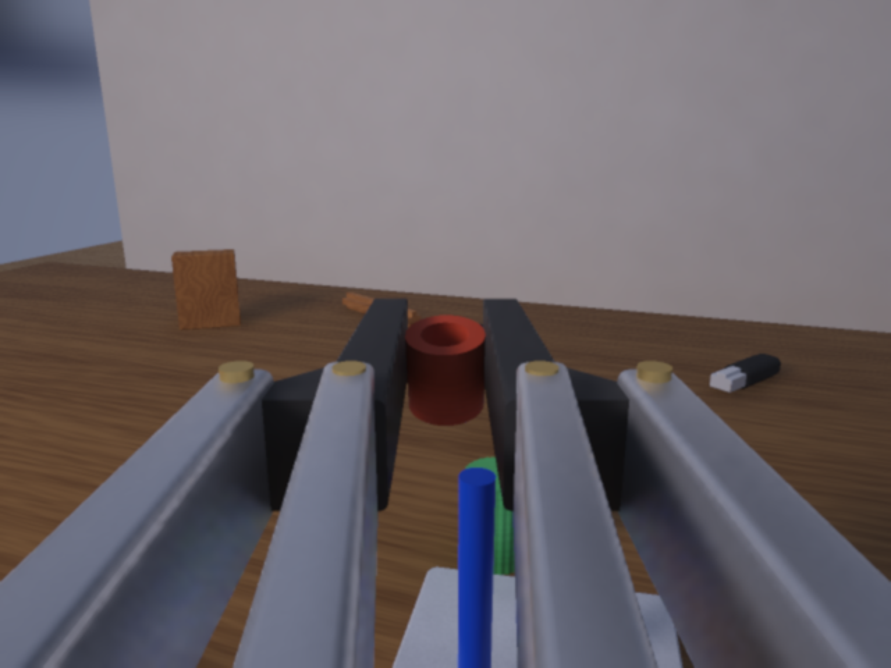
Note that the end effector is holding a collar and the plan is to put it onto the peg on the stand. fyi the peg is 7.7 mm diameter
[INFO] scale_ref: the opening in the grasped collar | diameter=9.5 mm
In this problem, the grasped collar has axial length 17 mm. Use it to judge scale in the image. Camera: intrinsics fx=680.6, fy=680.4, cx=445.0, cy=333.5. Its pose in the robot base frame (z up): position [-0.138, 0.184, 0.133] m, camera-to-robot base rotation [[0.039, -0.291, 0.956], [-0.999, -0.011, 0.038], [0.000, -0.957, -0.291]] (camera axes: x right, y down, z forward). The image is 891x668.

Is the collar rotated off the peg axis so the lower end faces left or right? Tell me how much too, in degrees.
Right, 1 degree

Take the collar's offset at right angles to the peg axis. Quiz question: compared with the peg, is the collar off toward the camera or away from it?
Away from it

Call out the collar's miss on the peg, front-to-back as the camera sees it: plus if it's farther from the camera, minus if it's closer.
+4.4 mm

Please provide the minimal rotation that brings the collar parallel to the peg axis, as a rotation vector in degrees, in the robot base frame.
[0, 13, 0]

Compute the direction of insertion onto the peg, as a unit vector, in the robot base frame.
[0.00, 0.00, -1.00]

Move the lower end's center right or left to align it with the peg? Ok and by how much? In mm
Right, 6.5 mm

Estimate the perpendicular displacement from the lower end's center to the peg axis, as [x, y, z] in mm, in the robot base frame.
[-4.4, -6.6, 0.0]

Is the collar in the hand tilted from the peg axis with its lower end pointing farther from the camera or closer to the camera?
Farther

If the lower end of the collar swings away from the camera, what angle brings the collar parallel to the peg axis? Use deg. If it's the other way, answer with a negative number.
-13
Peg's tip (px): (477, 476)
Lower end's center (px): (446, 403)
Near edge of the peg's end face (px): (477, 485)
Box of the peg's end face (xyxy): [458, 467, 495, 485]
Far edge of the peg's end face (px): (477, 467)
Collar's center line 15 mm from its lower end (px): (445, 341)
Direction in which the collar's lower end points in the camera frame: [0.02, 0.87, 0.50]
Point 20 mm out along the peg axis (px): (478, 386)
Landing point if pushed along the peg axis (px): (446, 465)
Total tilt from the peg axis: 13 degrees
